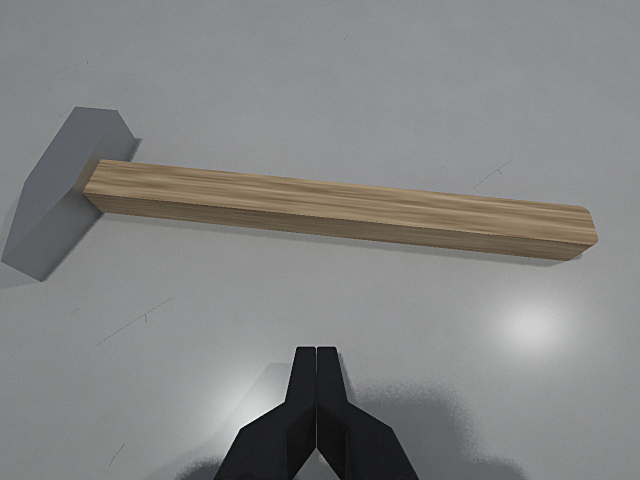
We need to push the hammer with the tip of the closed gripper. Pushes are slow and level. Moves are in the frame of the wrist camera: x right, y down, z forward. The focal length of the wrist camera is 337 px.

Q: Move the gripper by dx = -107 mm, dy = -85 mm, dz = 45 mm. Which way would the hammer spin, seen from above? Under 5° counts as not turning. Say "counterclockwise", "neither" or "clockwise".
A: counterclockwise

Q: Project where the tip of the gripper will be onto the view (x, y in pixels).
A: [109, 169]
